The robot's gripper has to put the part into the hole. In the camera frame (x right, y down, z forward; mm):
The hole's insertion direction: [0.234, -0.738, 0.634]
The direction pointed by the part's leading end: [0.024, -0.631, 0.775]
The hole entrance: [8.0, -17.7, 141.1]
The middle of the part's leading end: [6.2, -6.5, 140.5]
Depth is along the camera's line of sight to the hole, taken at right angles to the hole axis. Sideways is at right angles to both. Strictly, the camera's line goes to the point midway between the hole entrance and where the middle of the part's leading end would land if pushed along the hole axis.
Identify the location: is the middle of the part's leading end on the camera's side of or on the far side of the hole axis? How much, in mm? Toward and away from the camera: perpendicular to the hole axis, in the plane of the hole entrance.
Far side, 6.6 mm

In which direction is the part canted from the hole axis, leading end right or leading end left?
Left

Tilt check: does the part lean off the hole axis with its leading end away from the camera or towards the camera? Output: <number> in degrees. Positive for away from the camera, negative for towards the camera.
12

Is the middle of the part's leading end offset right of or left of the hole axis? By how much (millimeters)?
Right, 1.4 mm
